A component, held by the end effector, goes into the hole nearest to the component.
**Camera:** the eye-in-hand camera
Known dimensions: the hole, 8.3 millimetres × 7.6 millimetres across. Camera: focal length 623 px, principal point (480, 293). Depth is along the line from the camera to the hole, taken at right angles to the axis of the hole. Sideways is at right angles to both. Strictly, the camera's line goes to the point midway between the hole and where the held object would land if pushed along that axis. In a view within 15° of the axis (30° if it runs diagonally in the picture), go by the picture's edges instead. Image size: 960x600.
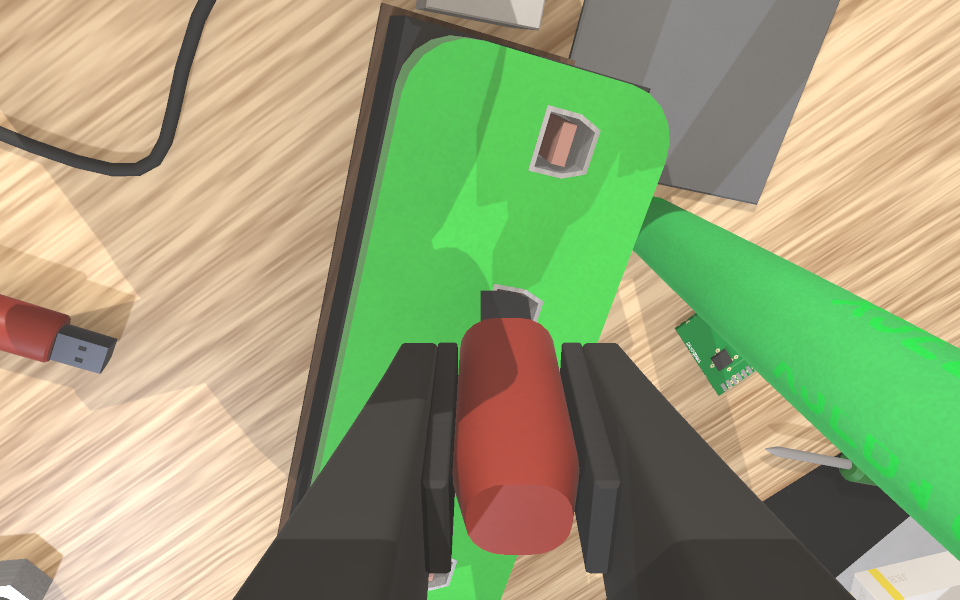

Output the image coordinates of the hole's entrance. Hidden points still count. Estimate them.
(512, 315)
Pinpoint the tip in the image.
(503, 313)
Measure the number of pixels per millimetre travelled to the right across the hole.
6.1
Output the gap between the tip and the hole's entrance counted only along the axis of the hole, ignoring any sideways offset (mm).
4.7 mm
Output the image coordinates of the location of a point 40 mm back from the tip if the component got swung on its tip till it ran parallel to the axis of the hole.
(591, 487)
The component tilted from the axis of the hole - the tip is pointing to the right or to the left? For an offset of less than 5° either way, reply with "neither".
Right
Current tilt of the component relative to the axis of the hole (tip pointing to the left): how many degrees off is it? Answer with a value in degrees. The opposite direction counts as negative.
-10
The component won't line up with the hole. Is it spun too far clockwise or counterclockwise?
It's spun 16° too far counterclockwise.
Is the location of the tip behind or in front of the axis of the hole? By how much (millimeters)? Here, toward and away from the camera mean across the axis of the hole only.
In front, 3.6 mm
